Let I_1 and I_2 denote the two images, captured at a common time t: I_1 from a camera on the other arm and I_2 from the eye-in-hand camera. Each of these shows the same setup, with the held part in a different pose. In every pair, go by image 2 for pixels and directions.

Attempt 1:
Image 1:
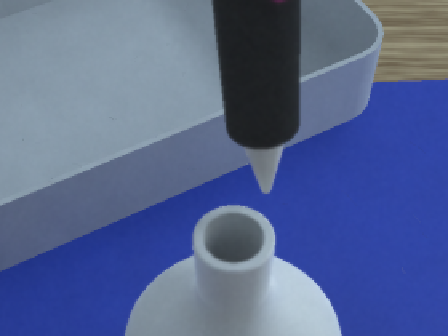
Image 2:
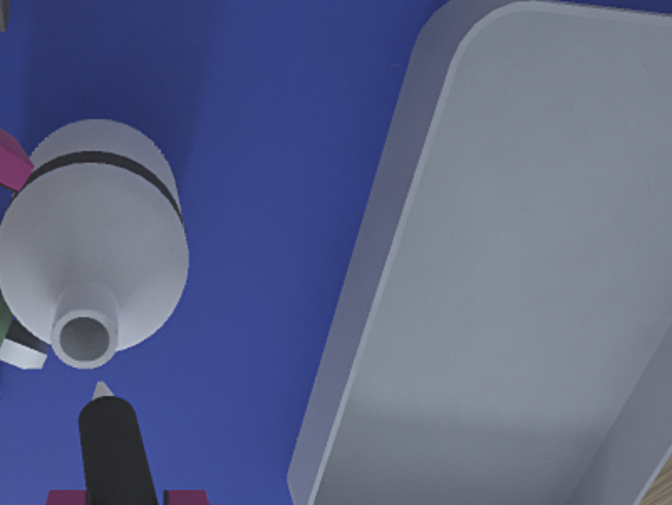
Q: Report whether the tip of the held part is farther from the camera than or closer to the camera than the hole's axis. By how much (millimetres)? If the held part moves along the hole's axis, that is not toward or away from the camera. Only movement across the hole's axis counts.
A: 11.4 mm farther
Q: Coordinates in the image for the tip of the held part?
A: (100, 384)

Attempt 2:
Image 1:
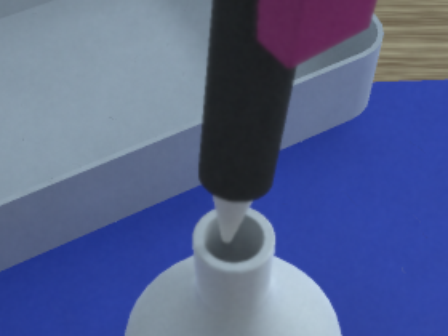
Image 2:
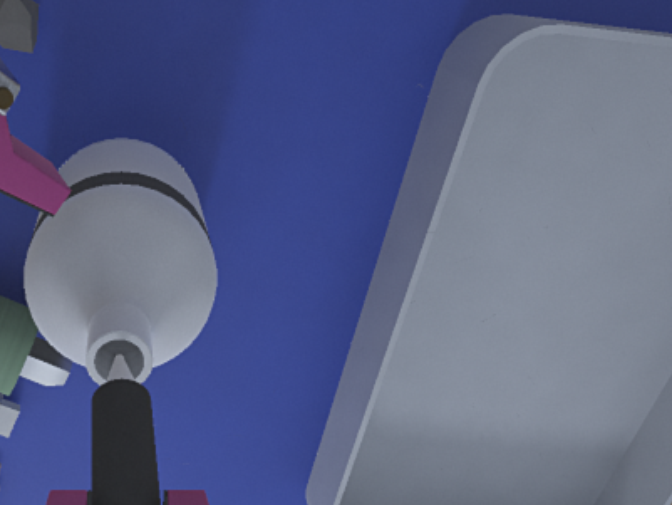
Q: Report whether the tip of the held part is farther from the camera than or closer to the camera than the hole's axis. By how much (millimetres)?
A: 1.9 mm closer
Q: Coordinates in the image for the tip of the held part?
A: (119, 357)

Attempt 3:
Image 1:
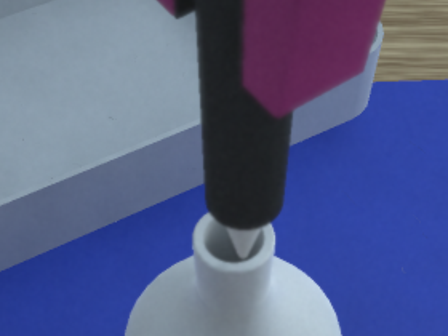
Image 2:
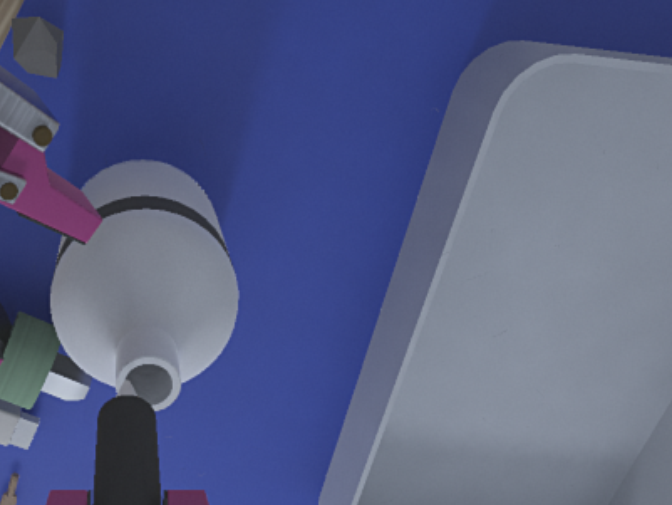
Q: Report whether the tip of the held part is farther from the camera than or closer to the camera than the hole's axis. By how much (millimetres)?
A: 2.1 mm closer
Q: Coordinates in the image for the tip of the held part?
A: (126, 383)
